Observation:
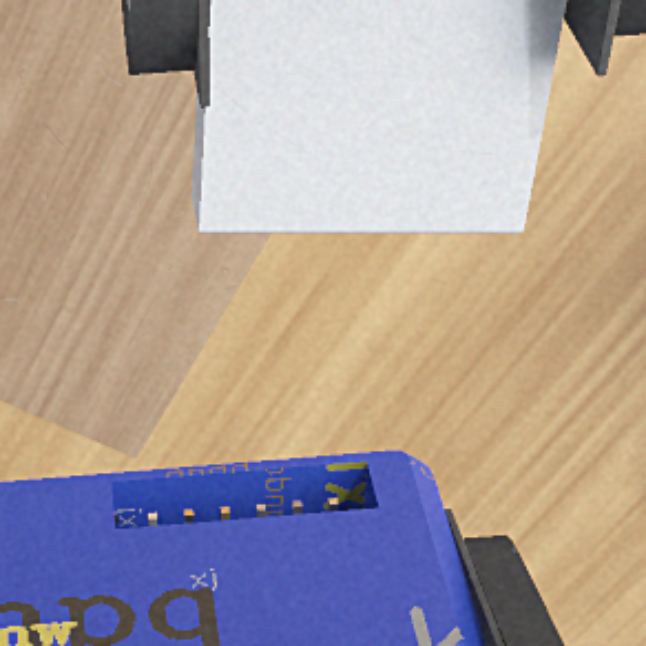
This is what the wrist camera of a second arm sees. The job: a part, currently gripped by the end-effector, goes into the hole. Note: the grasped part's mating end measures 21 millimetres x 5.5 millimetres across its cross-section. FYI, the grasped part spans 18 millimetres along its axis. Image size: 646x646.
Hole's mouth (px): [243, 494]
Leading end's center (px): [354, 219]
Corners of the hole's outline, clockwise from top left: [111, 481], [366, 461], [379, 507], [115, 529]
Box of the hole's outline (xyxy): [111, 461, 379, 529]
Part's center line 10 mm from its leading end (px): [372, 60]
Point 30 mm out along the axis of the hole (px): [243, 155]
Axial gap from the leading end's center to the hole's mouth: 27.8 mm
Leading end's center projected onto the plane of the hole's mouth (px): [334, 532]
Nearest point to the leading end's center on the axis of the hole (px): [243, 185]
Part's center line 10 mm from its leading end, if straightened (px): [363, 71]
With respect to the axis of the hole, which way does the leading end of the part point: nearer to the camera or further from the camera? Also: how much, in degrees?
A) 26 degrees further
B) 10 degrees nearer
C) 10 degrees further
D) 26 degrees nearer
B
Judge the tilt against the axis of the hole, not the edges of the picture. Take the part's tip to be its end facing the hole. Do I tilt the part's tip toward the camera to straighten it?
No.
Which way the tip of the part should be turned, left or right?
It should be turned to the right.
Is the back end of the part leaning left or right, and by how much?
Right, 3°
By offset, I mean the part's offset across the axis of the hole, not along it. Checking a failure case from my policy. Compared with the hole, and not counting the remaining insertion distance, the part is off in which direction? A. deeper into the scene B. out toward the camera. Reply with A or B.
B
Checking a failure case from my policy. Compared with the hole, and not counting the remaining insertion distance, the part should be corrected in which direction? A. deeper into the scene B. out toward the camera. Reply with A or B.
A
